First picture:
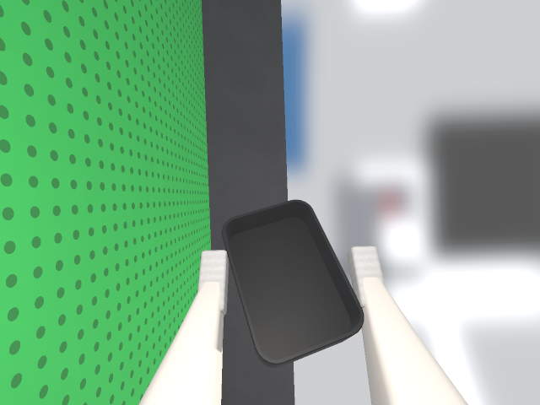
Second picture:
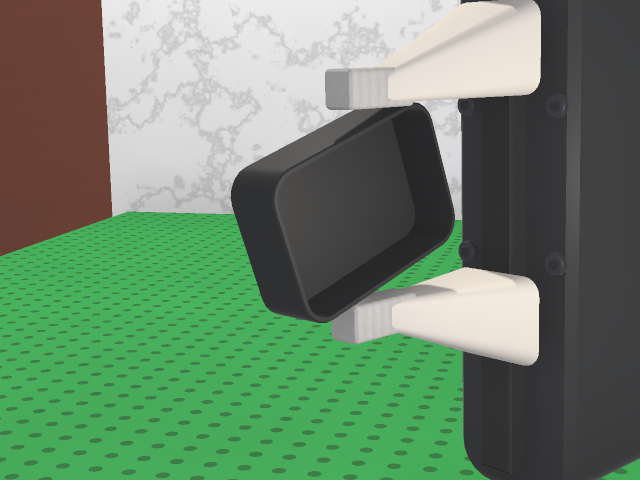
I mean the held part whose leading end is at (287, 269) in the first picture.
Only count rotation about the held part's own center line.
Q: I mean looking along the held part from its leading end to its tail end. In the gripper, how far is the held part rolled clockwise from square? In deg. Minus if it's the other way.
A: -17.8

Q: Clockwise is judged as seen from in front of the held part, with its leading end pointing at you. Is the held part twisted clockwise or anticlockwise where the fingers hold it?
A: anticlockwise
